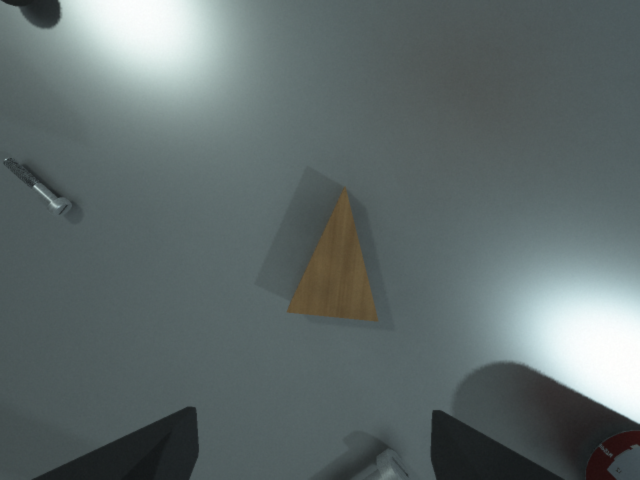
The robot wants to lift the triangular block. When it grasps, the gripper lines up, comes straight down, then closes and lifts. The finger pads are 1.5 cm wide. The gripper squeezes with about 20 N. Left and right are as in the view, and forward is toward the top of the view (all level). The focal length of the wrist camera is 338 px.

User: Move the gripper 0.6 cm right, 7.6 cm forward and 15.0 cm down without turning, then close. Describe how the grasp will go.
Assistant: It's held firmly, and lifts cleanly.

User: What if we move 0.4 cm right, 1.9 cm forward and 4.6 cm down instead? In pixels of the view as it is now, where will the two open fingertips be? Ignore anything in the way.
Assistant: (249, 312) and (411, 312)

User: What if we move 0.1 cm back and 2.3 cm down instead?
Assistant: (223, 388) and (412, 391)
